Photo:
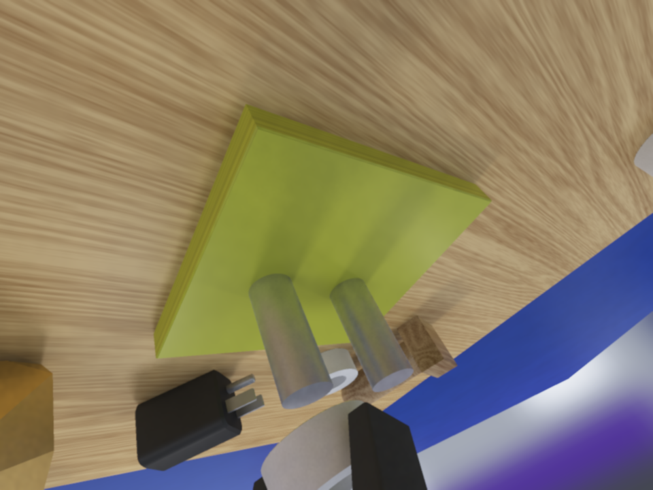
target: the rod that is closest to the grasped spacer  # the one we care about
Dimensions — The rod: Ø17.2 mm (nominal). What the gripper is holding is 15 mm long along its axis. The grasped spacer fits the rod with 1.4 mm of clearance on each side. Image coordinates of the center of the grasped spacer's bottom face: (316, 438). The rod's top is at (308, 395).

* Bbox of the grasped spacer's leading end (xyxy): [260, 399, 365, 476]
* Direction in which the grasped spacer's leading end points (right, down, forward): [-0.50, -0.60, 0.62]

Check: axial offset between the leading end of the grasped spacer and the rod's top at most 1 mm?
No
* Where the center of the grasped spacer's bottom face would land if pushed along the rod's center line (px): (304, 403)
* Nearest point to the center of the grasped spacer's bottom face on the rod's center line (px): (320, 431)

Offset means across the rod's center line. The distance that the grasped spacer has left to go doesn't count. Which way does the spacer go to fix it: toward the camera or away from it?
Toward the camera, 5 mm.

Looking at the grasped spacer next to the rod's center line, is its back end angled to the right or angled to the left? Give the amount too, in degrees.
Right, 9 degrees

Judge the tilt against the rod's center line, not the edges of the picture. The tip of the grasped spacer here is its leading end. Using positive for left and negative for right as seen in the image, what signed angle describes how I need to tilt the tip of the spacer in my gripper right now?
-9°

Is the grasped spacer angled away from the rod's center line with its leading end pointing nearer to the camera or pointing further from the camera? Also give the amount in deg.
Further, 4 degrees
